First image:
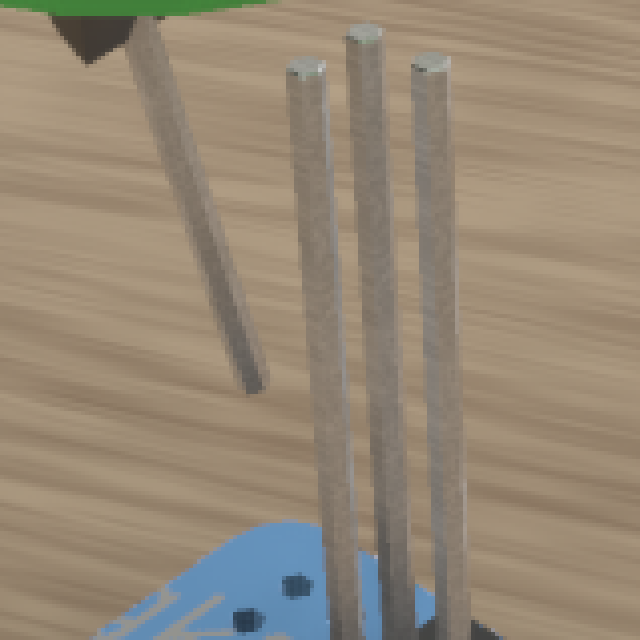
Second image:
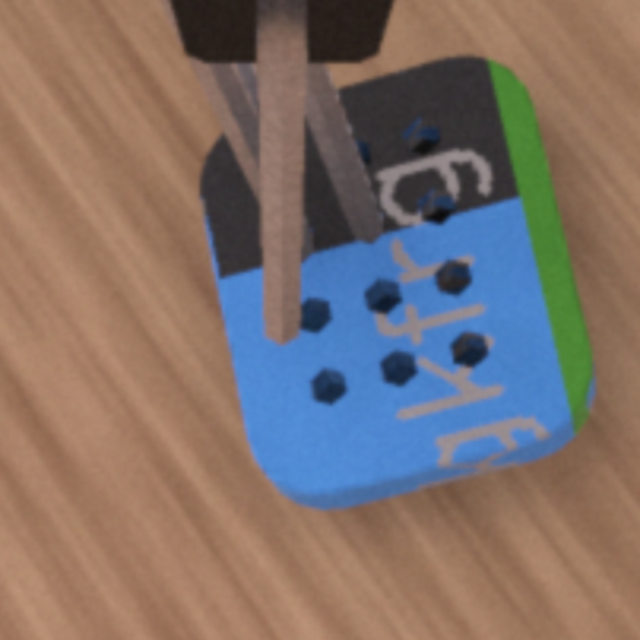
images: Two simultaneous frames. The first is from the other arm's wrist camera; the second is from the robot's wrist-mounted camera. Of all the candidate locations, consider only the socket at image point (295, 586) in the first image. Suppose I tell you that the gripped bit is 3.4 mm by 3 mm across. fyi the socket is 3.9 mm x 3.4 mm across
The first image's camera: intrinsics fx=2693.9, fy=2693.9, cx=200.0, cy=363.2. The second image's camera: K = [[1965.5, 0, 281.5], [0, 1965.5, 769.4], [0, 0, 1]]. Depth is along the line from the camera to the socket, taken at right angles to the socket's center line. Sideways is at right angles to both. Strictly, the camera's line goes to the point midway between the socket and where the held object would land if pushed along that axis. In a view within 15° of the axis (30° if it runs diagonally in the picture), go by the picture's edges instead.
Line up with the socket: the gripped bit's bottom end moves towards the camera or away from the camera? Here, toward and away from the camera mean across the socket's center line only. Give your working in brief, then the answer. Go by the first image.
The first image: tip at [255, 384], socket at [295, 586]
The second image: tip at [281, 327], socket at [328, 386]
Let g be the gap along the axis, d the offset away from the first image's camera, and s the offset to the right in the first image
s ≈ -2.2 mm
In the first image it looks 19.8 mm out along the axis: 0.74 g + 0.67 d = 19.8
In the second image it looks 6.1 mm out along the axis: 0.38 g - 0.52 d + 0.76 s = 6.1
Solving: g = 24.2 mm, d = 2.8 mm
Answer: towards
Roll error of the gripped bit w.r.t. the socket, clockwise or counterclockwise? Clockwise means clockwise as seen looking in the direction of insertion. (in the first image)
clockwise
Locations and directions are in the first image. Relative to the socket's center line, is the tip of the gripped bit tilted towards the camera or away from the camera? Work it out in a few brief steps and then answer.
Tip at [255, 384]
30 mm back along its center line: [180, 158]
If it were straight, that would be at [230, 123]
The difference has a component of 24.6 px towards the camera
At about 6.03 px/mm, that's 24.6 / 6.03 = 4.1 mm
Its top leans asin(4.1 / 30) = 8° that way, so its tip points away from the camera
Answer: away
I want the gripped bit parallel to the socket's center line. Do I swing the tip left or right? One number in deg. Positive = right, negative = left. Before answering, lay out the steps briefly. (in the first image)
Tip at [255, 384]
30 mm back along its center line: [180, 158]
If it were straight, that would be at [230, 123]
The difference has a component of 51.9 px left
At about 11.13 px/mm, that's 51.9 / 11.13 = 4.7 mm
Its top leans asin(4.7 / 30) = 9° that way, so its tip points right
Answer: -9
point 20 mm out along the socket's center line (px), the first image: [281, 433]
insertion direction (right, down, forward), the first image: [0.09, 0.79, 0.61]
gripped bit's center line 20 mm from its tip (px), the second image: [281, 213]
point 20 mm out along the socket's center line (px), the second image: [286, 306]
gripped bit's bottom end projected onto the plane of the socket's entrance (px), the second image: [333, 421]
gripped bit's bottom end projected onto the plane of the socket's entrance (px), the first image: [272, 569]
